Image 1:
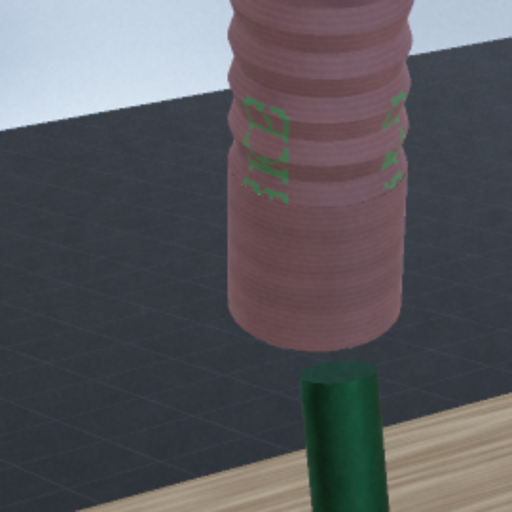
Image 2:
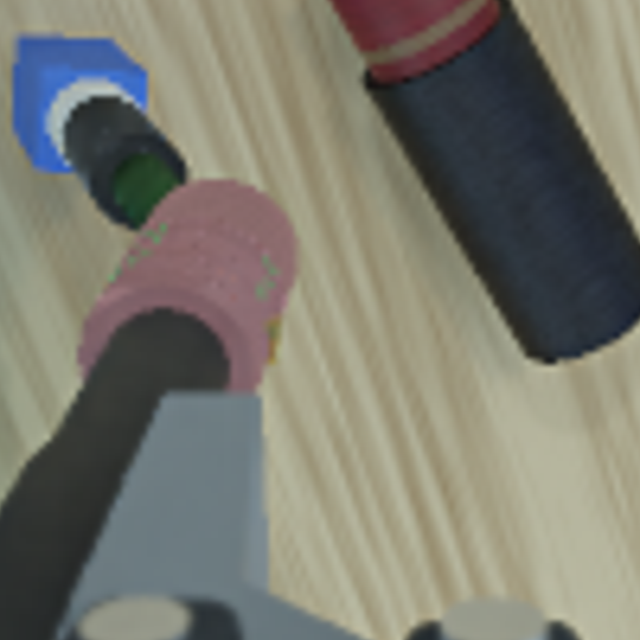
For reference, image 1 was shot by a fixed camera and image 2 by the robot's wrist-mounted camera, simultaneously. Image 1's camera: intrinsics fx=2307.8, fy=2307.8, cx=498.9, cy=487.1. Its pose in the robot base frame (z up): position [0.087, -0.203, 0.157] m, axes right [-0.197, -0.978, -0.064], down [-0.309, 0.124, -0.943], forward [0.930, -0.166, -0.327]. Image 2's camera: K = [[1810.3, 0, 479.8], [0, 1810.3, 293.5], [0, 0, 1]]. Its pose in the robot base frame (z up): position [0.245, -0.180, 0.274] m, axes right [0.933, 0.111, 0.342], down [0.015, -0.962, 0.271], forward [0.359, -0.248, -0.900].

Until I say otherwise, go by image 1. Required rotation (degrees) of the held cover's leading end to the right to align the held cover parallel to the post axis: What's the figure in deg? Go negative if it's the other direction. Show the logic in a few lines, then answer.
Leading end at [314, 304]
20 mm back along its center line: [318, 102]
If it were straight, that would be at [293, 77]
The difference has a component of 23.0 px to the right
At about 11.92 px/mm, that's 23.0 / 11.92 = 1.9 mm
Its rear end leans asin(1.9 / 20) = 5° that way, so its leading end points to the left
Answer: 5

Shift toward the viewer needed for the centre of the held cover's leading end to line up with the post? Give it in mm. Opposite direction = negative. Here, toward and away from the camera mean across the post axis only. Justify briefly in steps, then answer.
Image 1: leading end at [314, 304], post at [338, 372]
Image 2: leading end at [220, 253], post at [196, 251]
Let g be the gap along the axis, d the offset away from image 1's camera, and s the offset to the right in image 1
s ≈ -1.5 mm
In image 1 it looks 6.1 mm out along the axis: 0.96 g + 0.27 d = 6.1
In image 2 it looks 1.7 mm across the axis (right is positive): 0.68 d - 0.73 s = 1.7
Solving: g = 6.1 mm, d = 0.9 mm
Answer: 0.9

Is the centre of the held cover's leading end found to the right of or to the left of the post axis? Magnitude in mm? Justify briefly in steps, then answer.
Leading end at [314, 304], post at [338, 372]
Gap along the axis ≈ 6.1 mm
Pushed straight on, it lands at [320, 370]
Its miss has a component of 17.3 px to the left
Scale that way ≈ 11.28 px/mm
Offset = 17.3 / 11.28 = 1.5 mm
Answer: left, 1.5 mm

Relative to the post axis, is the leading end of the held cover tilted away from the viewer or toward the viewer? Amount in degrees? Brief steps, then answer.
If it were straight, the held cover would be seen about 76° from end-on
It's seen about 57° from end-on
Its rear end leans 76 - 57 = 19° toward the viewer, so its leading end points away from the viewer
Answer: away, 19°
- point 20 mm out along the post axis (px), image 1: [318, 148]
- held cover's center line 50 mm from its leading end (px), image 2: [124, 457]
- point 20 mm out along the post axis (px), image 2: [241, 307]
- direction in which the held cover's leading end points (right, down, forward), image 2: [0.00, -0.31, 0.95]
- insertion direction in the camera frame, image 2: [-0.34, -0.27, 0.90]
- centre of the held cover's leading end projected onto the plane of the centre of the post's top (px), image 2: [207, 238]

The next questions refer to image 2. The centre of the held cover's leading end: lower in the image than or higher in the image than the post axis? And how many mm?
higher, 1.3 mm
